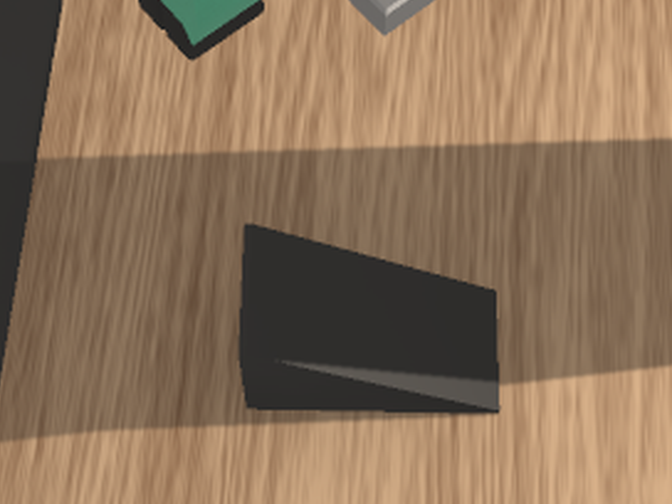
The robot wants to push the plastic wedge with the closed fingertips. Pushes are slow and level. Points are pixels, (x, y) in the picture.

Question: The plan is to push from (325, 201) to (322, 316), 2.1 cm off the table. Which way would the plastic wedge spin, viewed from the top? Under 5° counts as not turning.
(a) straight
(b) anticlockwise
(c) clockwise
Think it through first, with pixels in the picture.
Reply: In the picture, it goes mostly down.
The center of mass is at (337, 330). Projected to the push's height, it's at (337, 324).
The push's line passes left of the center of mass.
Pushing down, left of the center of mass, turns it counterclockwise.
Answer: b
